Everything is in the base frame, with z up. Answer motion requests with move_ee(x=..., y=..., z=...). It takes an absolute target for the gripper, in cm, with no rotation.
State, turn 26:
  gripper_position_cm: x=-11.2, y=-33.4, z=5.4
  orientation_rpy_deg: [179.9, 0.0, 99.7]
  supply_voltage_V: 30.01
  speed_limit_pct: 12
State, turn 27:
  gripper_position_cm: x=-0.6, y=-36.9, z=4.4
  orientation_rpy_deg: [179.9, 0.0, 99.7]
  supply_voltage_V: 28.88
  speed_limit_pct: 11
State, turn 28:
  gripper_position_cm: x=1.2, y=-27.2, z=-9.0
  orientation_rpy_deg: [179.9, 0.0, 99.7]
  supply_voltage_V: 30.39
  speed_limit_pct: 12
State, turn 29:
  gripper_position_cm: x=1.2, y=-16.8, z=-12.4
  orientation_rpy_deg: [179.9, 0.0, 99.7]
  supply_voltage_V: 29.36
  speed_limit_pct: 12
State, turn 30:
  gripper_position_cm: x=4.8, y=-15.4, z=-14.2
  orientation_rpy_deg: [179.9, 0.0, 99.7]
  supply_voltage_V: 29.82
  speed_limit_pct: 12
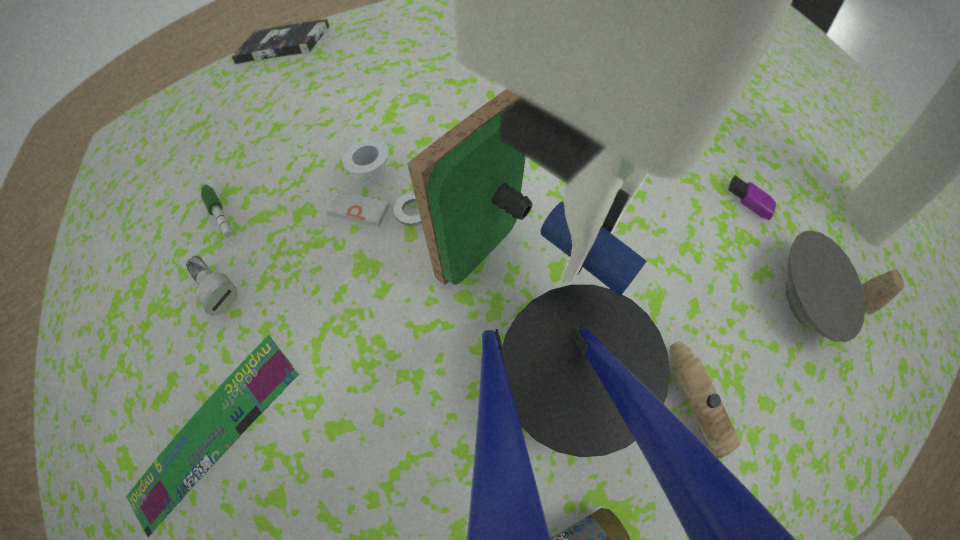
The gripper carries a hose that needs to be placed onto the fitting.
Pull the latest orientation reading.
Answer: [179.9, 0.0, 99.7]
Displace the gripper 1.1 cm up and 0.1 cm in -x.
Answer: move_ee(x=4.7, y=-15.4, z=-13.1)
